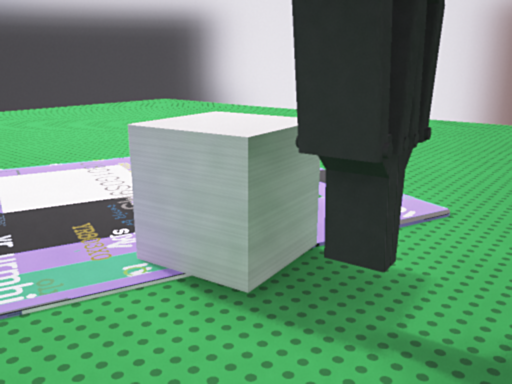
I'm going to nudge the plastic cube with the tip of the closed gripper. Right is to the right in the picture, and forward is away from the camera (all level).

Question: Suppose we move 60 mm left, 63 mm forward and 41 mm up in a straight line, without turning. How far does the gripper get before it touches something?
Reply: About 37 mm
